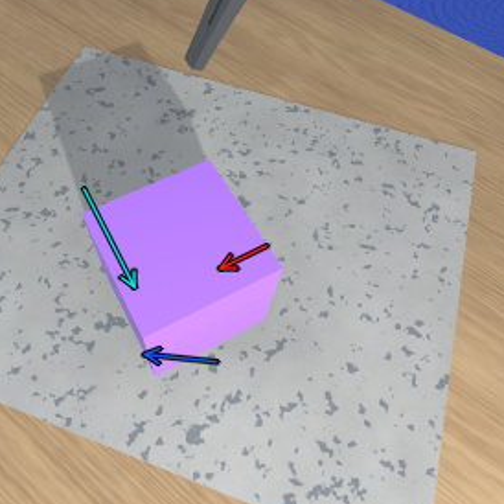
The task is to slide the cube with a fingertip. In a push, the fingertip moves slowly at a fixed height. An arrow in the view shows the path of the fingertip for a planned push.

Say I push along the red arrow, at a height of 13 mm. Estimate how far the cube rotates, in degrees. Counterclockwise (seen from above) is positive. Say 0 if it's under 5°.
0

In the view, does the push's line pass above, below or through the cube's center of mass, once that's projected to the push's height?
Through it

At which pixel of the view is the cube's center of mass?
[181, 271]

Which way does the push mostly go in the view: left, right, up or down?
left

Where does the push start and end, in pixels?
From [267, 245] to [220, 268]
